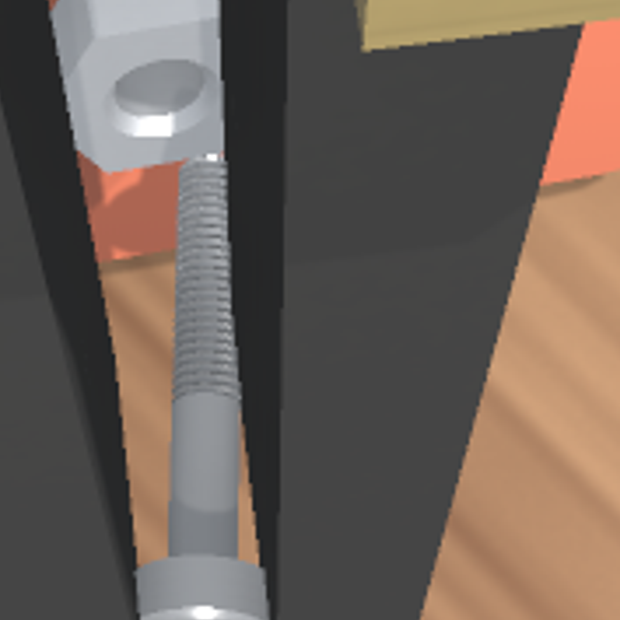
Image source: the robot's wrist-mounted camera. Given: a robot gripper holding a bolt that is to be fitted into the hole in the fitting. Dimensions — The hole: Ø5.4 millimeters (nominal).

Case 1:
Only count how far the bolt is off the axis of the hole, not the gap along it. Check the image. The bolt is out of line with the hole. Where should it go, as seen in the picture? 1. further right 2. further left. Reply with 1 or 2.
2

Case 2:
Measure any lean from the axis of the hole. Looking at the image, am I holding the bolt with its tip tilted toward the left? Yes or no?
No

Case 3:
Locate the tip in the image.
[211, 172]

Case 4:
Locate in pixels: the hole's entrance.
[161, 99]

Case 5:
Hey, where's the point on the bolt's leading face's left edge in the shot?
[177, 174]

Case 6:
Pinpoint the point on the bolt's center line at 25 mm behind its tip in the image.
[201, 580]

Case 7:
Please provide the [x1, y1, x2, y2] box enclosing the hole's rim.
[116, 68, 206, 128]

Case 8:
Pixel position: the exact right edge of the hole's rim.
[206, 88]

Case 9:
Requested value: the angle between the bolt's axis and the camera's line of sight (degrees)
57 degrees

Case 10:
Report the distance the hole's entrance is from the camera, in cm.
10.7 cm

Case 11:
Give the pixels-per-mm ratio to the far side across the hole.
10.6

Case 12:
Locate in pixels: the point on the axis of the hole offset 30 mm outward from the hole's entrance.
[259, 570]

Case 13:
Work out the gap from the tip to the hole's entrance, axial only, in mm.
5 mm

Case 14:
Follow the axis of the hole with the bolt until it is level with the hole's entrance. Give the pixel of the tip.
[194, 91]
